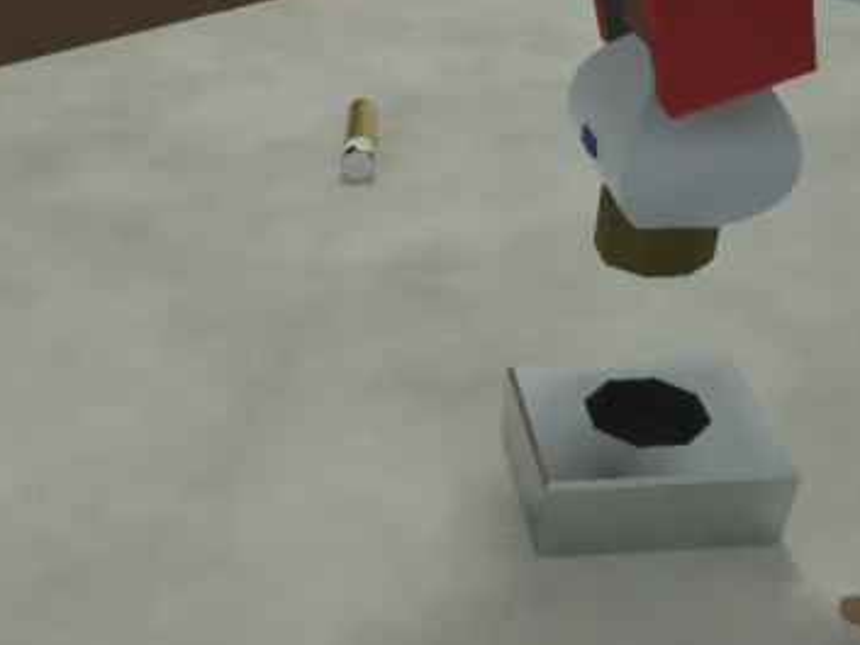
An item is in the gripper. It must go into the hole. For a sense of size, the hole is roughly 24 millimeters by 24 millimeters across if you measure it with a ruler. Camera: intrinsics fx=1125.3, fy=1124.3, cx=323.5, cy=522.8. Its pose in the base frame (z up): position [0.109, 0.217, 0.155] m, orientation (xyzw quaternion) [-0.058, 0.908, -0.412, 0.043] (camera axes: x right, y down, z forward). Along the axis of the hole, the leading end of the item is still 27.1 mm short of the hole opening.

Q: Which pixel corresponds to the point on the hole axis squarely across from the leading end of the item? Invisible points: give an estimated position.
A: (669, 294)

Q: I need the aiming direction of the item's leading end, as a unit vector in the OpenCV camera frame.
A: [0.01, 0.80, 0.60]

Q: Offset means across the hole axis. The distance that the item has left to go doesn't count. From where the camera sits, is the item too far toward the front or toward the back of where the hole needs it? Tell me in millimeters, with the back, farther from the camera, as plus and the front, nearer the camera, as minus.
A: +14.9 mm

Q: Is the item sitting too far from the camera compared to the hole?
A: Yes

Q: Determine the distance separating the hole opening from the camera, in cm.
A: 24.2 cm

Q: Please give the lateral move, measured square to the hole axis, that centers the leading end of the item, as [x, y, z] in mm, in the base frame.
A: [-2.1, 15.5, 0.0]

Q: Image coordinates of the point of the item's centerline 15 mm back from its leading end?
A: (664, 181)

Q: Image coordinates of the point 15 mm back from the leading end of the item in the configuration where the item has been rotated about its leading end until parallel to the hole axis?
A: (664, 183)

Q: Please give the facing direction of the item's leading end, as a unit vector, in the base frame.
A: [0.01, 0.08, -1.00]

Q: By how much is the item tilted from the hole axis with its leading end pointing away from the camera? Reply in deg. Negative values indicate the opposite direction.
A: -5

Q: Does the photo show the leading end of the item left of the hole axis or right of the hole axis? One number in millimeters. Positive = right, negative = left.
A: -4.6

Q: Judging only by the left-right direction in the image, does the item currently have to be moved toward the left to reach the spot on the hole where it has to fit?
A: No

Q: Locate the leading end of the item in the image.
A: (651, 255)

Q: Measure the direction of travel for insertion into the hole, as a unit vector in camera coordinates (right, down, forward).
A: [0.03, 0.75, 0.66]

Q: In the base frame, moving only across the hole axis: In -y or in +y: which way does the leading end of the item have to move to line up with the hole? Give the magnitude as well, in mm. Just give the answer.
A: 15.5 mm +y

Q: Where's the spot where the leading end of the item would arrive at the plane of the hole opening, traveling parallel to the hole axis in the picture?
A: (631, 369)
